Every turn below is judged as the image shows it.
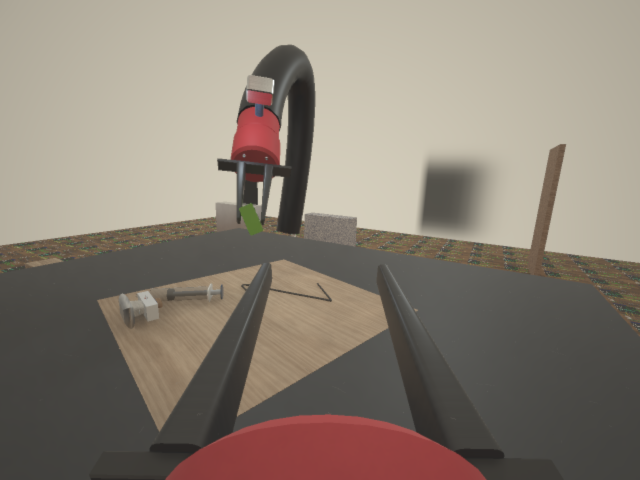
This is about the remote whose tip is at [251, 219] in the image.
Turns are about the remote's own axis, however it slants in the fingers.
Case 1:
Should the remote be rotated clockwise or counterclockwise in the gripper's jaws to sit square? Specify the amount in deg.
26° clockwise

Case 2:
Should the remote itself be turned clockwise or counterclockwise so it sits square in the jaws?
clockwise
